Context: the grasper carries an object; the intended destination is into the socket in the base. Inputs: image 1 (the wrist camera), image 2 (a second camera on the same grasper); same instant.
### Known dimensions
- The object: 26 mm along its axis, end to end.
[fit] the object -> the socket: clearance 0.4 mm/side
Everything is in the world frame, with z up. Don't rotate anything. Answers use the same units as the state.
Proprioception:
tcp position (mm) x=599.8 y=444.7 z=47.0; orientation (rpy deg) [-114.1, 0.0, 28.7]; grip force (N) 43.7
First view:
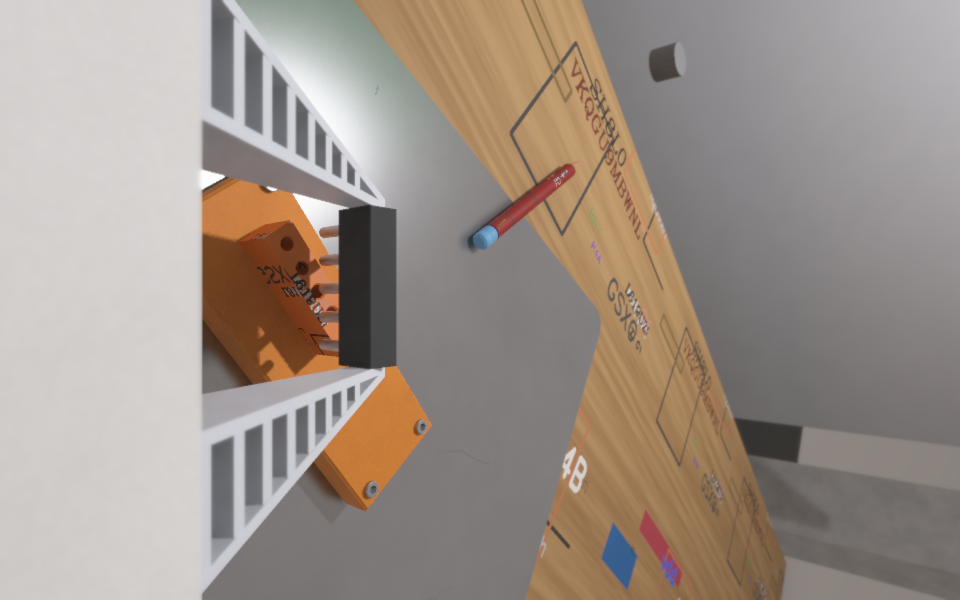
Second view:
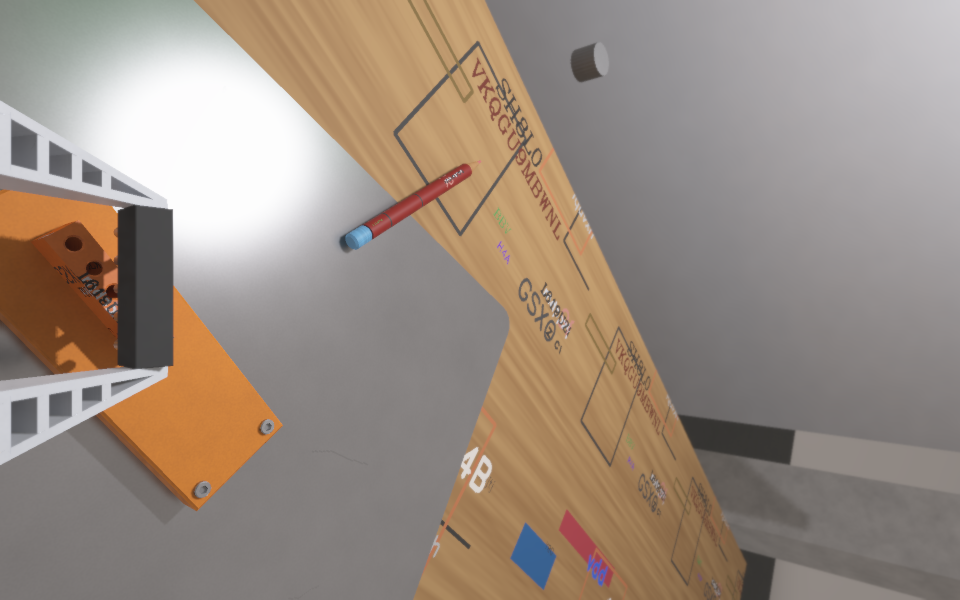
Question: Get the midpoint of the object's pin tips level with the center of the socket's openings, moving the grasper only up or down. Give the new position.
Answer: x=599.8 y=444.7 z=45.5
